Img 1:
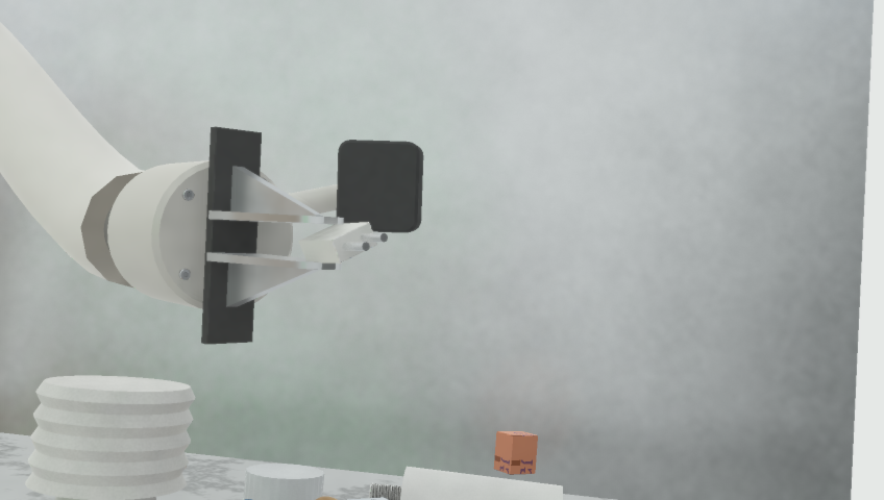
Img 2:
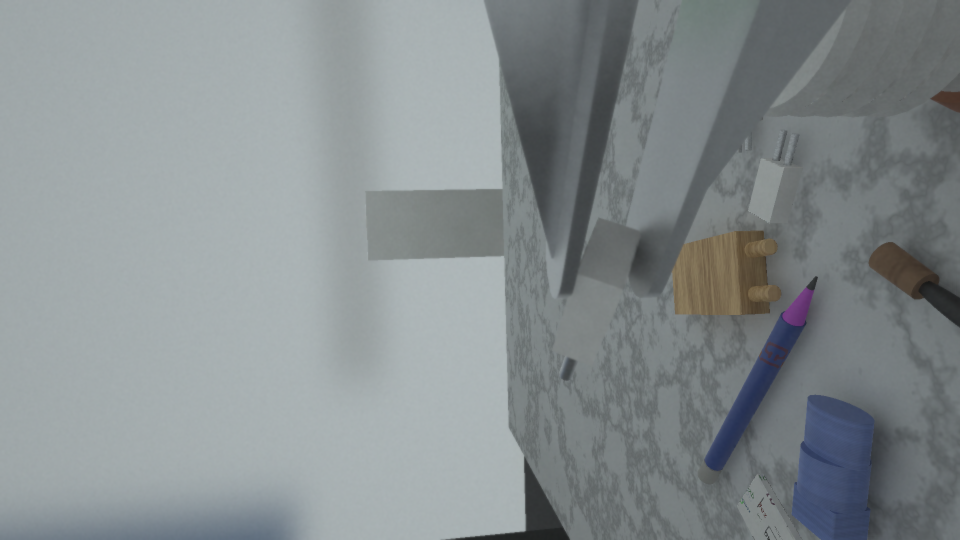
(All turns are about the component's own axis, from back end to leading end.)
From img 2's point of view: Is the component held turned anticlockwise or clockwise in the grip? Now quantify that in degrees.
24.5° clockwise
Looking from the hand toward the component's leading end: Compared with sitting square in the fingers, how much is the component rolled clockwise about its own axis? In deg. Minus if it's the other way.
24.5
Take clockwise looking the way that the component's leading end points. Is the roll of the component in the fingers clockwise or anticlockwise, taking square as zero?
clockwise
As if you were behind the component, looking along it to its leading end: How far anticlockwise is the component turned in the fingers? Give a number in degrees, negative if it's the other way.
-24.5
